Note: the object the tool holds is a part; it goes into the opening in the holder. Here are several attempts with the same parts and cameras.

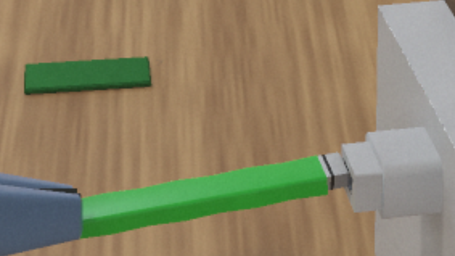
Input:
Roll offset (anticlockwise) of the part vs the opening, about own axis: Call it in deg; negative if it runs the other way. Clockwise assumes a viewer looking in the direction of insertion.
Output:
-2
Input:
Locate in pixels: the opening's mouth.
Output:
x=348, y=178

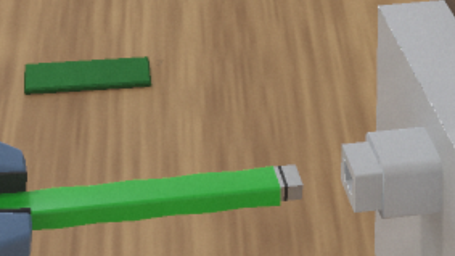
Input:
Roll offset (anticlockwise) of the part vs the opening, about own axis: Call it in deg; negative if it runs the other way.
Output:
0
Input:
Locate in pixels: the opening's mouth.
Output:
x=348, y=178

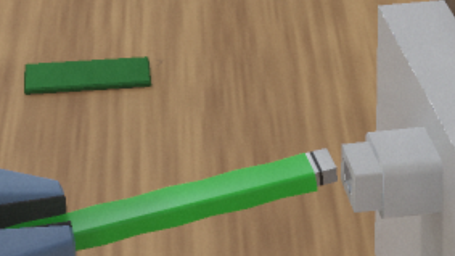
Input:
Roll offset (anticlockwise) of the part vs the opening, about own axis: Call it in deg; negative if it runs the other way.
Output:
0
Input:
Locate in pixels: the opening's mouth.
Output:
x=348, y=178

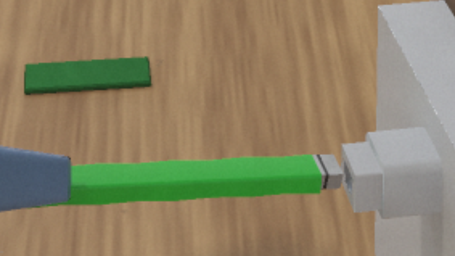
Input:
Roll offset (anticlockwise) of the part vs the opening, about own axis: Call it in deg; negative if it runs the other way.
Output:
0
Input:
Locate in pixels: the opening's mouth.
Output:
x=348, y=178

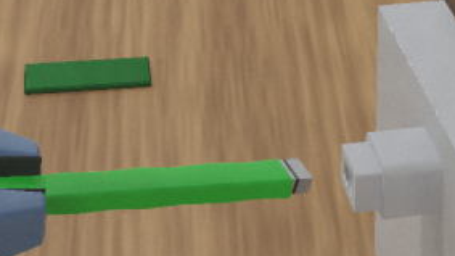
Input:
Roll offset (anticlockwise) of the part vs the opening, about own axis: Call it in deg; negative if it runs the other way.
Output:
0
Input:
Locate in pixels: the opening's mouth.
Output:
x=348, y=178

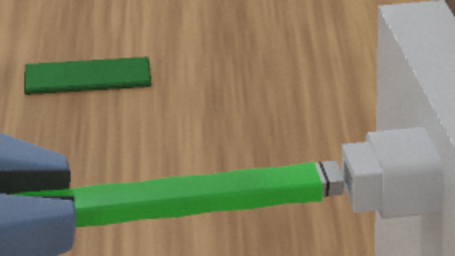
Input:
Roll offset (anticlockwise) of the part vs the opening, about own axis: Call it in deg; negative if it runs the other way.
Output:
0
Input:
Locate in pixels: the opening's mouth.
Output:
x=348, y=178

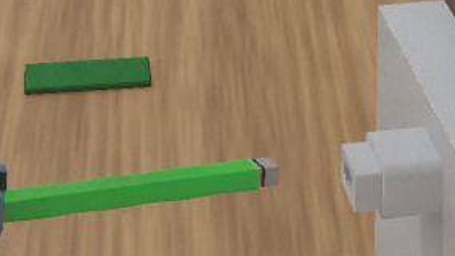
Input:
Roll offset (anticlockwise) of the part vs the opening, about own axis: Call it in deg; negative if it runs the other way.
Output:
16
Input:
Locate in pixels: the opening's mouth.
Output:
x=348, y=178

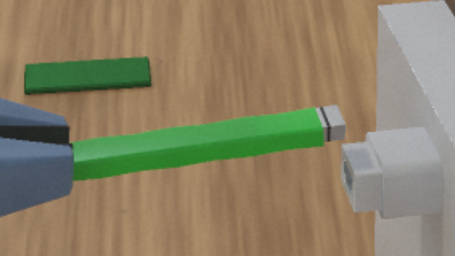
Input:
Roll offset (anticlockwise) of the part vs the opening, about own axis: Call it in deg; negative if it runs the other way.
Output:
0
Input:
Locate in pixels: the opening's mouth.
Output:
x=348, y=178
